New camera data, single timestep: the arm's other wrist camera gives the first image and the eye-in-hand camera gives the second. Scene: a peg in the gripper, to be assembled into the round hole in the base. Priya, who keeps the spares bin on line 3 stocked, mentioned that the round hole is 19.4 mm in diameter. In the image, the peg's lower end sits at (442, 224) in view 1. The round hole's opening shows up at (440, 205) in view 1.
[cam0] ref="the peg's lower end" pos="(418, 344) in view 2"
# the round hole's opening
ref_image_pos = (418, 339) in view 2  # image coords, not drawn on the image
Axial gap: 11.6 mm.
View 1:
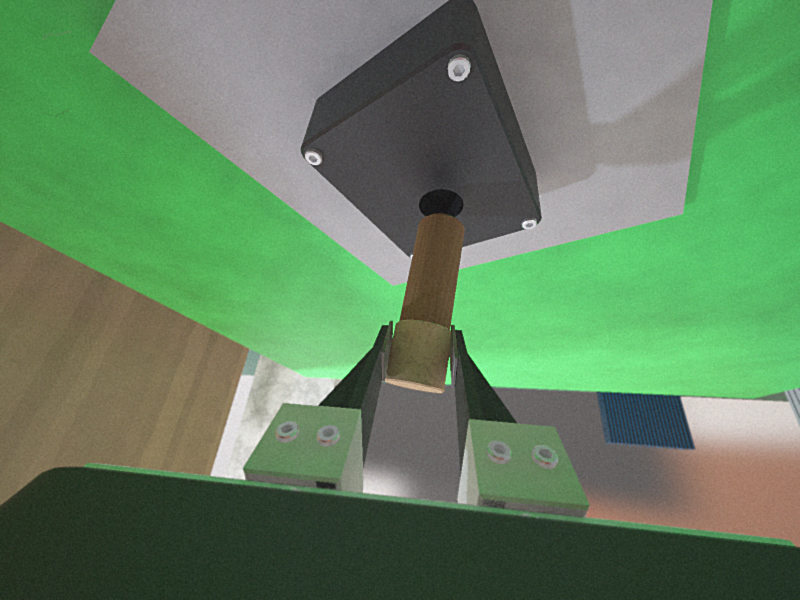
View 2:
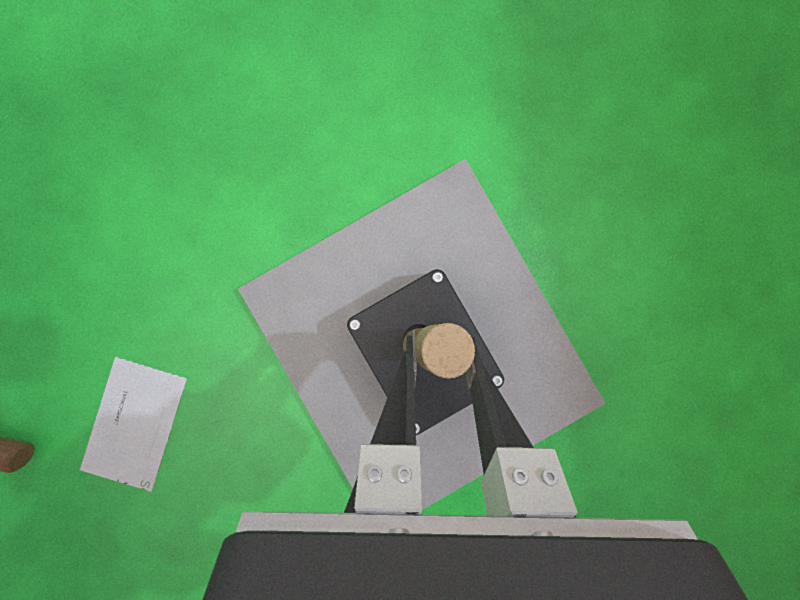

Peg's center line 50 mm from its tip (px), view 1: (421, 341)
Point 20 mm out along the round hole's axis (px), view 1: (439, 243)
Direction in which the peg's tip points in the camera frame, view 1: [0.19, -0.92, 0.33]
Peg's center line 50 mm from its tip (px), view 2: (438, 348)
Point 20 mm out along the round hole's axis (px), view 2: (420, 343)
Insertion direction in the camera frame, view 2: [-0.01, 0.00, 1.00]
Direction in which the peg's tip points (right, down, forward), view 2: [-0.12, 0.10, 0.99]
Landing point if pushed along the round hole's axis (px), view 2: (417, 342)
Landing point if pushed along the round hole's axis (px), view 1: (443, 203)
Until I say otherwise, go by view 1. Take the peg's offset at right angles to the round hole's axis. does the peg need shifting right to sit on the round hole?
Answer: no
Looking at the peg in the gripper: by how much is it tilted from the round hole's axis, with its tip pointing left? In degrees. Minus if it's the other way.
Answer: -6
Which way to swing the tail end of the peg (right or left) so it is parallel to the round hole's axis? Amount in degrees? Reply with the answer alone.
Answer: Right, 6°
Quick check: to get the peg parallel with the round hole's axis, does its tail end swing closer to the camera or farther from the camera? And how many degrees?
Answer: Closer, 6°
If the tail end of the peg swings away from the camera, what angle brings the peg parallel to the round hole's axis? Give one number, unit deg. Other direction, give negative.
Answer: -6
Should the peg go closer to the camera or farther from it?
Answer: Farther
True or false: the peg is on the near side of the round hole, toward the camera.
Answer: True
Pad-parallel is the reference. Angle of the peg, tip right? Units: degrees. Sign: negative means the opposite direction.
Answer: 6
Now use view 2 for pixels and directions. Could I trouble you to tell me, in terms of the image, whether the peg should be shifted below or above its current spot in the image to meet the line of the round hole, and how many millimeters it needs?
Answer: Above, 2 mm
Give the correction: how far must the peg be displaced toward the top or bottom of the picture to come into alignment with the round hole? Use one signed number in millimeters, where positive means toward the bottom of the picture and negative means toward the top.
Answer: -2 mm
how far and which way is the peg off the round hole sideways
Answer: 1 mm left
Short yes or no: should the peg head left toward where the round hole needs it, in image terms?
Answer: No
